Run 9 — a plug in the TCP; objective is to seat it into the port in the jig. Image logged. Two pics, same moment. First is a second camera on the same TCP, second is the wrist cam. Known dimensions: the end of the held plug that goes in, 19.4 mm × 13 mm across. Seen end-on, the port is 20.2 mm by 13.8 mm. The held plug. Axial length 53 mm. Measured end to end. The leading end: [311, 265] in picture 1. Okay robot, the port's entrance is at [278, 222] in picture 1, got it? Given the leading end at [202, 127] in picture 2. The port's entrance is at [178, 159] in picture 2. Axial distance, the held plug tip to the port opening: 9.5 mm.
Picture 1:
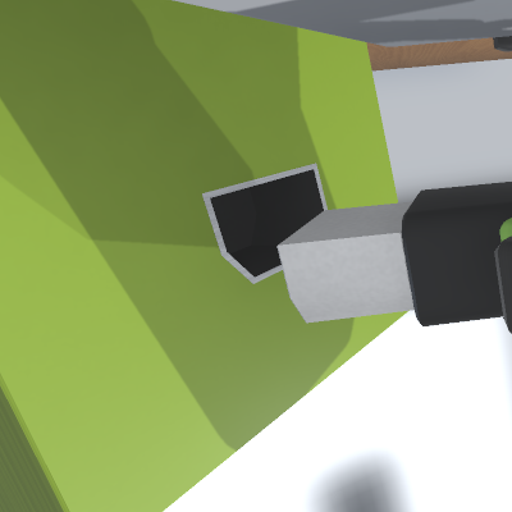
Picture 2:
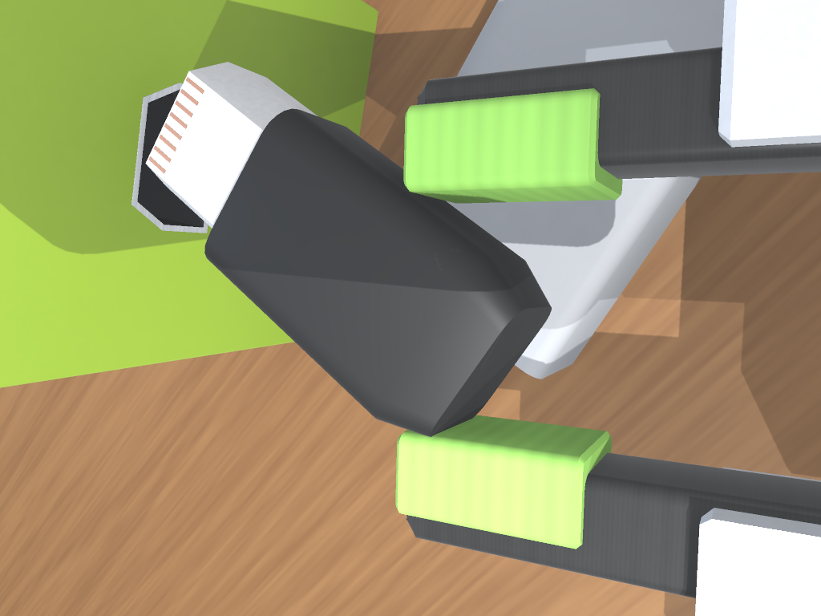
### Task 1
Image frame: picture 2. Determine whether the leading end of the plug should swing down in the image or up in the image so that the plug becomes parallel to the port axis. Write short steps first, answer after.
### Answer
Leading end at [202, 127]
50 mm back along its center line: [472, 353]
If it were straight, that would be at [550, 173]
The difference has a component of 189.7 px down in the image
At about 9.14 px/mm, that's 189.7 / 9.14 = 20.8 mm
Its back end leans asin(20.8 / 50) = 25° that way, so its leading end points up in the image
Answer: down

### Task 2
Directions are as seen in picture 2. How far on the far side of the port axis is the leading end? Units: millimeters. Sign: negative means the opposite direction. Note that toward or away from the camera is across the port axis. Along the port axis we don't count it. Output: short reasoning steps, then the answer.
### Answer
Picture 2: leading end at [202, 127], port at [178, 159]
Picture 1: leading end at [311, 265], port at [278, 222]
Let g be the gap along the axis, d the offset away from picture 2's camera, and s the offset downward in picture 2
s ≈ -5.0 mm
In picture 2 it looks 2.6 mm out along the axis: 0.69 g + 0.72 d + 0.02 s = 2.6
In picture 1 it looks 4.4 mm out along the axis: 0.68 g - 0.25 d + 0.69 s = 4.4
Solving: g = 9.6 mm, d = -5.4 mm
Answer: -5.4

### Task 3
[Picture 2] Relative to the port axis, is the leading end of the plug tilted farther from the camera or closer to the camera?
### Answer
farther
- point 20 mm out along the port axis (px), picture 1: [379, 222]
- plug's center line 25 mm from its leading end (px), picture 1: [473, 248]
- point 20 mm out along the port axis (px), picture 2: [282, 176]
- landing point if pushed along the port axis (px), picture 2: [153, 120]
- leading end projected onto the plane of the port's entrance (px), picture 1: [264, 264]
